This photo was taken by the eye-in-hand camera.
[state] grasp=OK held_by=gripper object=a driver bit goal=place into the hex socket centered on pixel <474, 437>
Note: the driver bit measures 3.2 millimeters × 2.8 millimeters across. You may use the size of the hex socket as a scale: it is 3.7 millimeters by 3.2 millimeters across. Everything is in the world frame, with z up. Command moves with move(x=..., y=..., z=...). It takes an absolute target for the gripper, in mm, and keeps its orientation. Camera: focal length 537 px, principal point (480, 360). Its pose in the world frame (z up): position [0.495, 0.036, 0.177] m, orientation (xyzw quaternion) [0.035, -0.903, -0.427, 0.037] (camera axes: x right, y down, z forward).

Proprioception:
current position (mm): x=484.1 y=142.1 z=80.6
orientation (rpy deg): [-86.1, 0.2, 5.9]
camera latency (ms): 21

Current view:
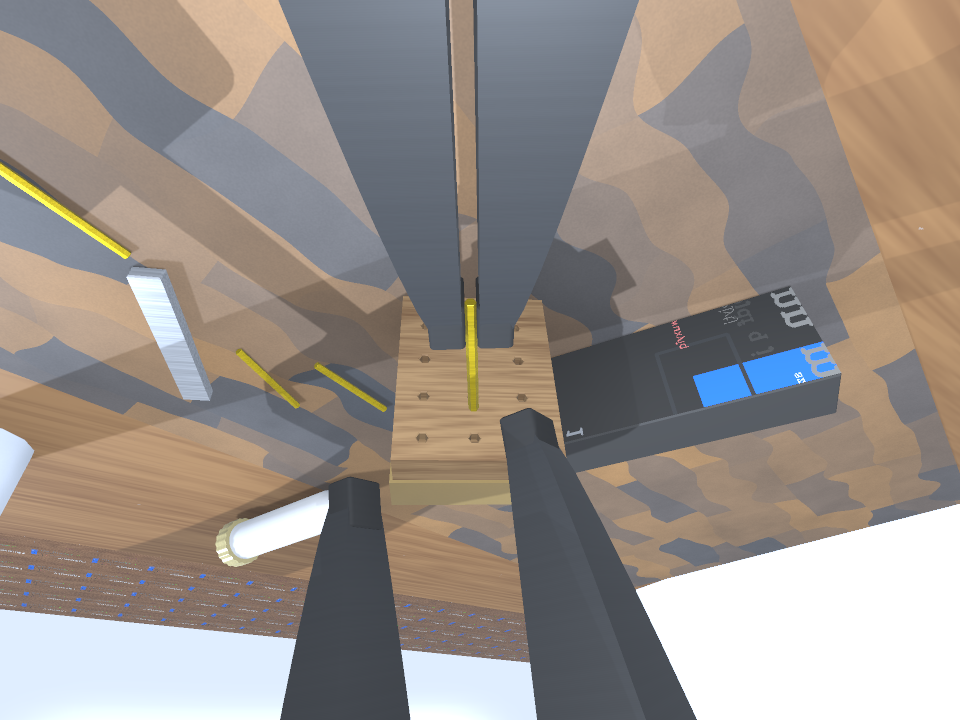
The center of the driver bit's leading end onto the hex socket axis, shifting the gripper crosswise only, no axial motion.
move(x=483.6, y=142.1, z=87.9)
